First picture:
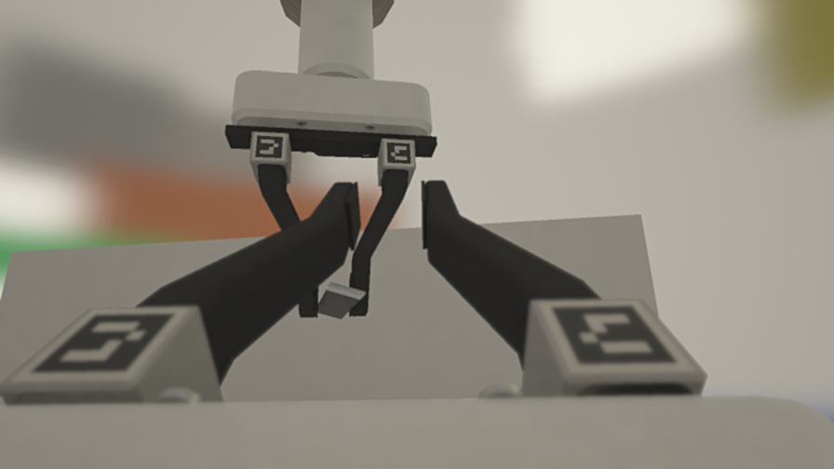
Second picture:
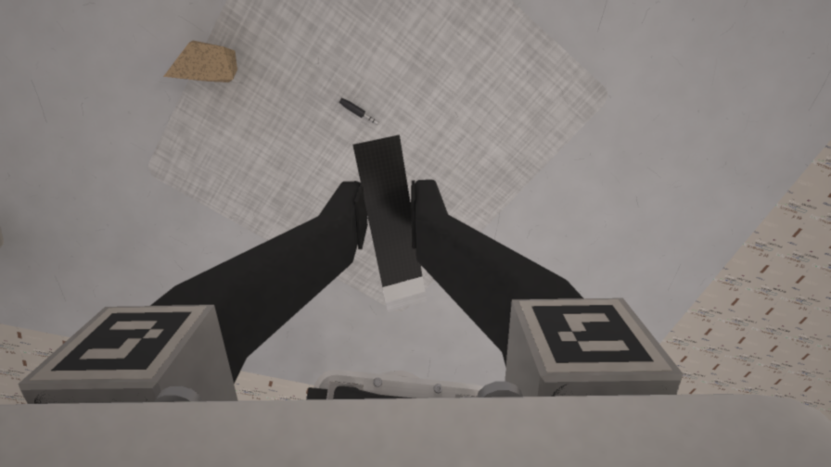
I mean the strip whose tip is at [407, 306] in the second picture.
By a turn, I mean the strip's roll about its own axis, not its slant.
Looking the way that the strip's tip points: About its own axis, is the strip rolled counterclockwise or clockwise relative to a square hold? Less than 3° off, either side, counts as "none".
Counterclockwise
